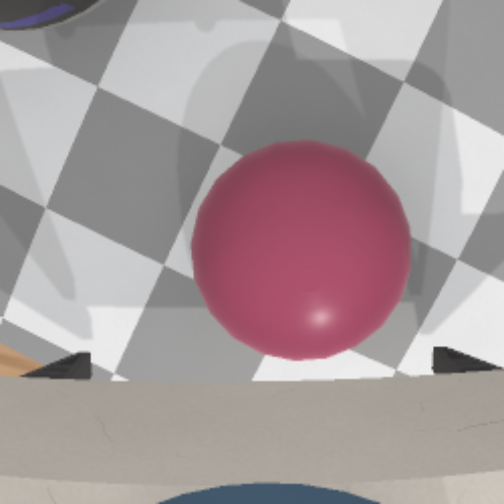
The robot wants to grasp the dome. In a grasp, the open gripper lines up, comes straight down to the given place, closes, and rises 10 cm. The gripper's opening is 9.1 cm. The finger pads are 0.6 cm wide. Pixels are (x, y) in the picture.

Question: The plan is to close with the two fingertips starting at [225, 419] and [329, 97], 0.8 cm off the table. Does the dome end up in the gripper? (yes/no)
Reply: yes
